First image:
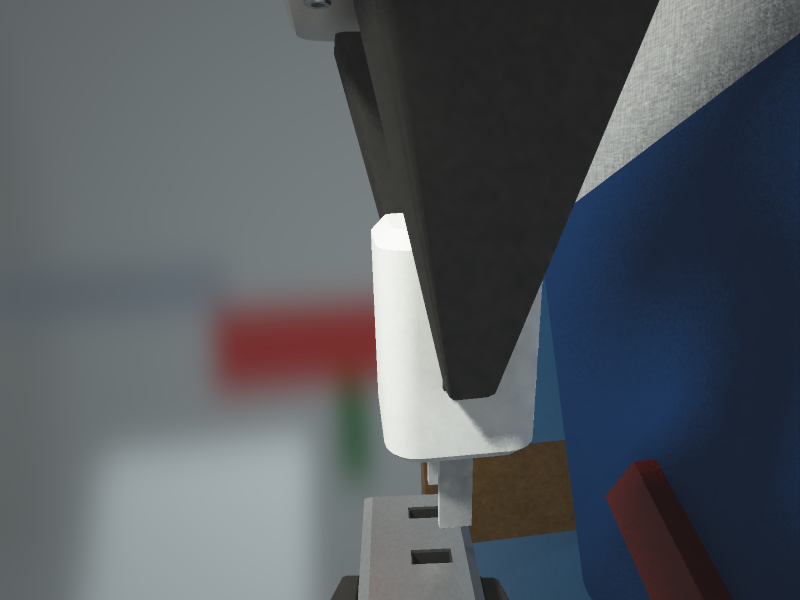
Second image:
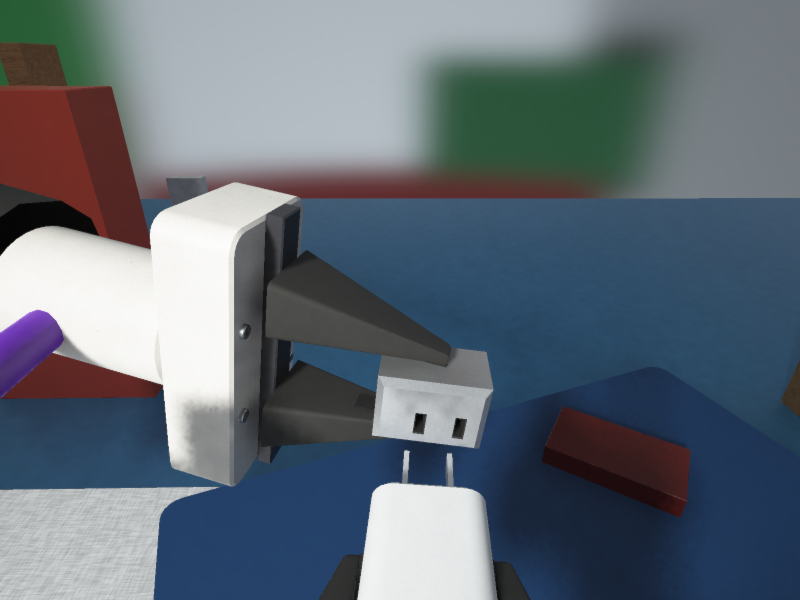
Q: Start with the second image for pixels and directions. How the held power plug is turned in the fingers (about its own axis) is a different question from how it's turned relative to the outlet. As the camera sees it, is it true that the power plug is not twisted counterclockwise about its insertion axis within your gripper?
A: Yes
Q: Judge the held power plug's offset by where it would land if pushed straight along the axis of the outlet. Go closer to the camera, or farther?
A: Closer.
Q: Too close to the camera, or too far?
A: Too far.
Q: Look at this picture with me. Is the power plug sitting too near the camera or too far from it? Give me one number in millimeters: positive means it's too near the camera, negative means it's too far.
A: -3.4 mm
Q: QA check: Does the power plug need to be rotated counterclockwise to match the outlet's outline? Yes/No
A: No
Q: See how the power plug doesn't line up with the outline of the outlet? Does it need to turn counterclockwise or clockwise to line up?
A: clockwise
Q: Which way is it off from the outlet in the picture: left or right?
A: Left
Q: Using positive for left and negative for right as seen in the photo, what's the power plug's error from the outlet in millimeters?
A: +3.7 mm
